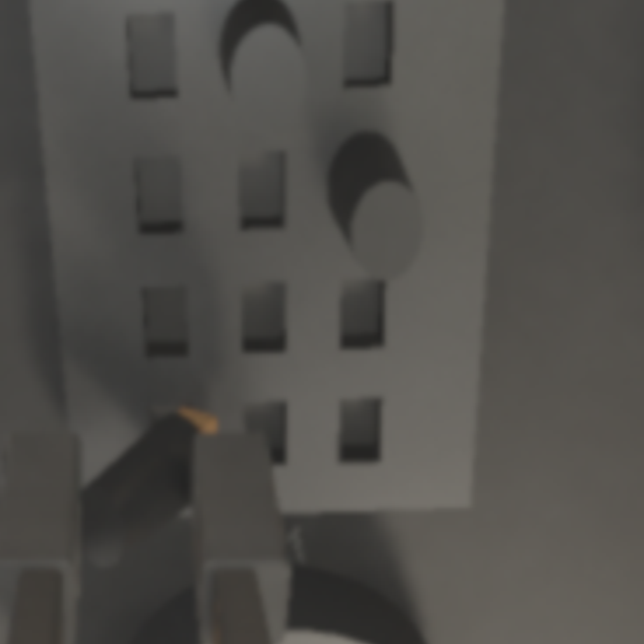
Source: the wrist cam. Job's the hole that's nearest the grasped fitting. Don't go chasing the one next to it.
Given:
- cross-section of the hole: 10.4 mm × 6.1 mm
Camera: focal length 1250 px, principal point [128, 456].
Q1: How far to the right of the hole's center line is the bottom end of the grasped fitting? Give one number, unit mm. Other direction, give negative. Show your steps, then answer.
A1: Tip at [200, 441], hole at [172, 437]
Gap along the axis ≈ 1.6 mm
Pushed straight in, it lands at [200, 436]
Its miss has a component of 28.8 px to the right
Scale that way ≈ 6.92 px/mm
Offset = 28.8 / 6.92 = 4.2 mm
Answer: 4.2
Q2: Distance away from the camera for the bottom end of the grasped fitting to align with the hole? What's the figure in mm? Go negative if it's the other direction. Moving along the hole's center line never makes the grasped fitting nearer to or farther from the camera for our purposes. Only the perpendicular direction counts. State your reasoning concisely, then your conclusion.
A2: Tip at [200, 441], hole at [172, 437]
Gap along the axis ≈ 1.6 mm
Pushed straight in, it lands at [200, 436]
Its miss has a component of 1.4 px nearer to the camera
Scale that way ≈ 6.23 px/mm
Offset = 1.4 / 6.23 = 0.2 mm
Answer: 0.2
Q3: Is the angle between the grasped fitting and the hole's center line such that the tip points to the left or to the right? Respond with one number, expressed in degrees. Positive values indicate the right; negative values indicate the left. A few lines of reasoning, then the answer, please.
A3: Tip at [200, 441]
20 mm back along its center line: [127, 502]
If it were straight, that would be at [201, 509]
The difference has a component of 74.3 px to the left
At about 7.68 px/mm, that's 74.3 / 7.68 = 9.7 mm
Its back end leans asin(9.7 / 20) = 29° that way, so its tip points to the right
Answer: 29
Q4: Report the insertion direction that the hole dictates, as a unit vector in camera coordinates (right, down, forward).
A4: [0.05, -0.45, 0.89]
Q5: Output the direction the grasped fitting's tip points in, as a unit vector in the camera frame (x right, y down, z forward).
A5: [0.53, -0.41, 0.74]
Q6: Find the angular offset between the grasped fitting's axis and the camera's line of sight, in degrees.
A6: 39°
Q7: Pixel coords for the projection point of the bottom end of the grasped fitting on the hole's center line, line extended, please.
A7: [171, 442]
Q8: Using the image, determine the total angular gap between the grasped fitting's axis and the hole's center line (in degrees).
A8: 29°
